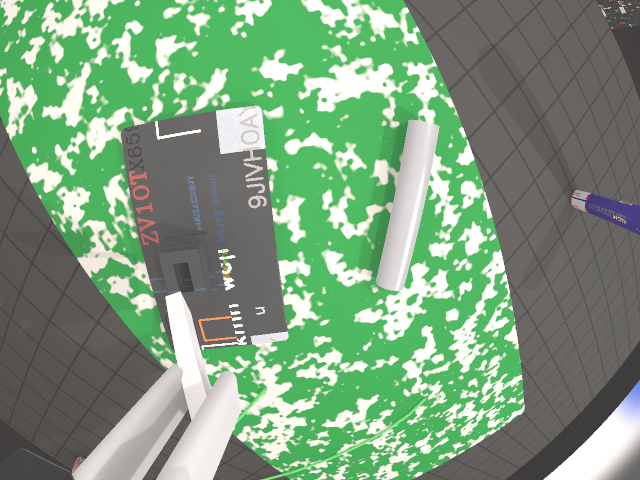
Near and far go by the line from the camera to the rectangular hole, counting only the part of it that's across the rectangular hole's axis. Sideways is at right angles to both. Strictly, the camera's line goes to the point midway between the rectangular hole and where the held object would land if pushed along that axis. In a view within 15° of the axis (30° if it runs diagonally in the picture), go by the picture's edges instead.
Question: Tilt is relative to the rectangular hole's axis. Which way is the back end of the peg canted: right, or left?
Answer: It's canted right.
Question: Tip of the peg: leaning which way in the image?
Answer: Left
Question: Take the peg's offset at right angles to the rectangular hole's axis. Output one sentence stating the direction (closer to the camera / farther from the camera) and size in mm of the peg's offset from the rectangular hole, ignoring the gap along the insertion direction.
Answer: The peg is 4.4 mm farther from the camera.
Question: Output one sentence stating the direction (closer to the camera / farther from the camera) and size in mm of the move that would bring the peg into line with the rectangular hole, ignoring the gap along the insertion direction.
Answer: Move it 4.4 mm closer to the camera.
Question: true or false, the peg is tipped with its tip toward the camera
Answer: true
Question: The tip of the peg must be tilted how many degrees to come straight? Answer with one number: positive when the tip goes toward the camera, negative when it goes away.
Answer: -7°
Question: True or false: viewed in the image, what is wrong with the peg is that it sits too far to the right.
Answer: True
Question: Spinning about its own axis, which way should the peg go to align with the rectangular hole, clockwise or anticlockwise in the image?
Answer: It should go clockwise.
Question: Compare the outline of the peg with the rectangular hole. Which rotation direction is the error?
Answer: Counterclockwise
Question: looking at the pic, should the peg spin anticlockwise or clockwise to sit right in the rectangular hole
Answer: clockwise
